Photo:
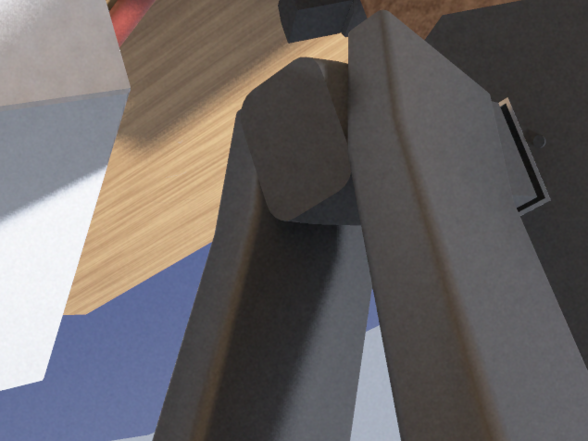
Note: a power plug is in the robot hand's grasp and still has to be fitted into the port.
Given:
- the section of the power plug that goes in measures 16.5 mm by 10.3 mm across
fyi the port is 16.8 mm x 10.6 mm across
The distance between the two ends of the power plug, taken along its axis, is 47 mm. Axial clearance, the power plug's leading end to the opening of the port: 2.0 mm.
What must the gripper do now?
It's lined up and straight, so guide it straight in.
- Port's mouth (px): (498, 164)
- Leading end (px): (492, 164)
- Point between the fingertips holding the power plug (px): (361, 105)
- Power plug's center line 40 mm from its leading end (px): (331, 143)
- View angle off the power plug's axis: 31 degrees
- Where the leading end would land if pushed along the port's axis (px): (498, 164)
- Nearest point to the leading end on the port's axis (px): (492, 164)
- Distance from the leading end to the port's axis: 0.0 mm
